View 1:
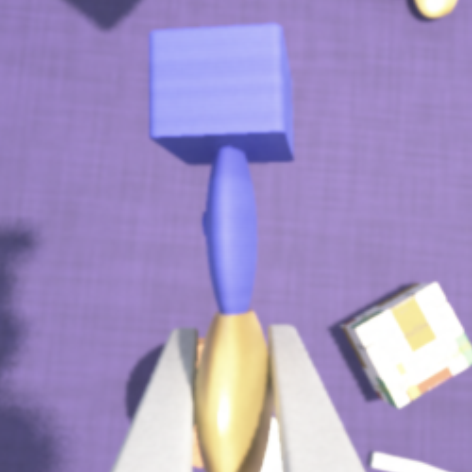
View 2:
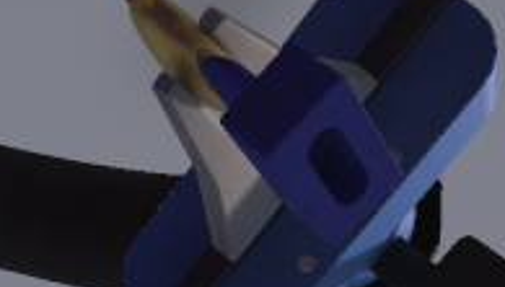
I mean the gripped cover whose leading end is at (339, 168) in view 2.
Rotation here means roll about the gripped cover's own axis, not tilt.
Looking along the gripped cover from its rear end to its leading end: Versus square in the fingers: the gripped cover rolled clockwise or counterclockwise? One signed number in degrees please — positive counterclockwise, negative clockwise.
+7
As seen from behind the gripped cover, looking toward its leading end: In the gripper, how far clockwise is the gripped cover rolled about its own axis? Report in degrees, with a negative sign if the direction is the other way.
-7
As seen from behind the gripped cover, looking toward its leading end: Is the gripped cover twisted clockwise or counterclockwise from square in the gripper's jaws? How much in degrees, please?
7 degrees counterclockwise
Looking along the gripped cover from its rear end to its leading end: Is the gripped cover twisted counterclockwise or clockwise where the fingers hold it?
Counterclockwise
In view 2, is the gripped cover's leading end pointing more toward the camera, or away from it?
Toward
